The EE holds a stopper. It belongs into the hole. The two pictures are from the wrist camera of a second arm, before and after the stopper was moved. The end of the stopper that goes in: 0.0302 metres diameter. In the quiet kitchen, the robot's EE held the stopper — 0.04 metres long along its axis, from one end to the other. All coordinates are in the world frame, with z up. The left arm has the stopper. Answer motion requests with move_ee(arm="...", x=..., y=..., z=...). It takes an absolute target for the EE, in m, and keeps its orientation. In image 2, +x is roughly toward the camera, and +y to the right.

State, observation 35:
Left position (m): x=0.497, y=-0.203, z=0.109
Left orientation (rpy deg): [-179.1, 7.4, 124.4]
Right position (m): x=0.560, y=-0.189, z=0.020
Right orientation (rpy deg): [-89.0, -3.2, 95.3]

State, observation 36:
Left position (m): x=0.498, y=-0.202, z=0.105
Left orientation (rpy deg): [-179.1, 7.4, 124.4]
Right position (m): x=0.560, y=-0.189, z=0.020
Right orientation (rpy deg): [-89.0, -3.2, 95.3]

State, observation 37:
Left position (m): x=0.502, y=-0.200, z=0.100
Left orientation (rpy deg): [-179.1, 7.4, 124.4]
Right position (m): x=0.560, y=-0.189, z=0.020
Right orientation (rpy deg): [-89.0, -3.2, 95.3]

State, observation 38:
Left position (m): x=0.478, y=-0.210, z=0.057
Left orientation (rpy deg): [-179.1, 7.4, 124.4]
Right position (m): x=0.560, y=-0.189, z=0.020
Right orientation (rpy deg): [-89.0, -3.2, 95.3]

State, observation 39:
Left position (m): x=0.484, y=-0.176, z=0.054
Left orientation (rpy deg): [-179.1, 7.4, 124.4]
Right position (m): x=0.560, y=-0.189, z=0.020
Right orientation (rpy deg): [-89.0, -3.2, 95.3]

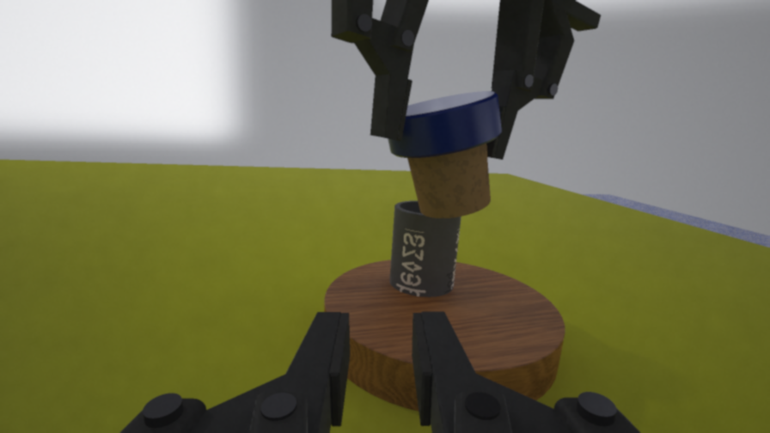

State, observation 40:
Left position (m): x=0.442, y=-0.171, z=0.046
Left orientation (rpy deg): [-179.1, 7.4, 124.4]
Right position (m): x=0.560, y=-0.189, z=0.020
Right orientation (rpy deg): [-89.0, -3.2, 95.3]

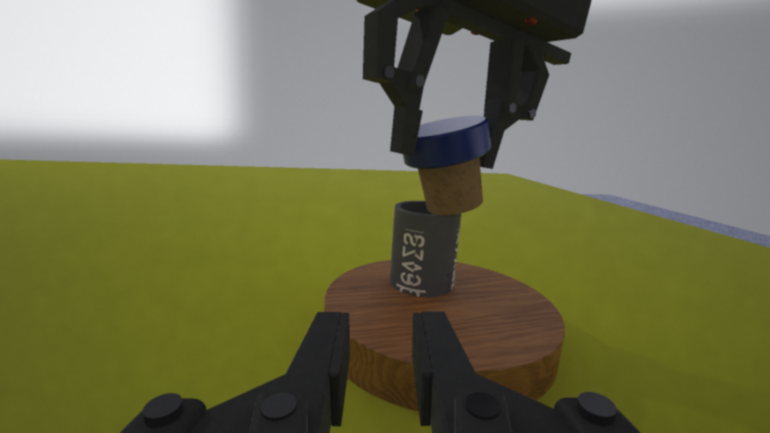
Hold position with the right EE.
move_ee(arm="right", x=0.560, y=-0.189, z=0.020)
